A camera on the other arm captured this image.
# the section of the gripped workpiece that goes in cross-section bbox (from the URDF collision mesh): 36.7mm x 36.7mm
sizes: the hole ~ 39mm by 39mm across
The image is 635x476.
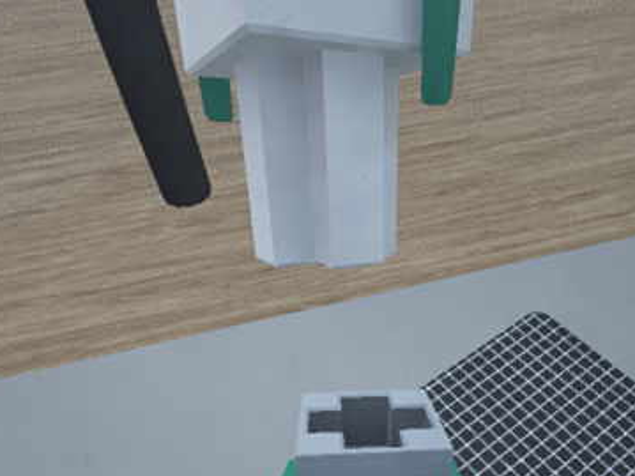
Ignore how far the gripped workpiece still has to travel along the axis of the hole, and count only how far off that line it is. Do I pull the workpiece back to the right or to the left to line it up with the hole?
right

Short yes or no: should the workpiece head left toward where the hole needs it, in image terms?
No

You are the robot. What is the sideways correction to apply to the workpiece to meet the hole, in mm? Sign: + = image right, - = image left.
+11.6 mm

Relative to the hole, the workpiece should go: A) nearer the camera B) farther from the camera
A
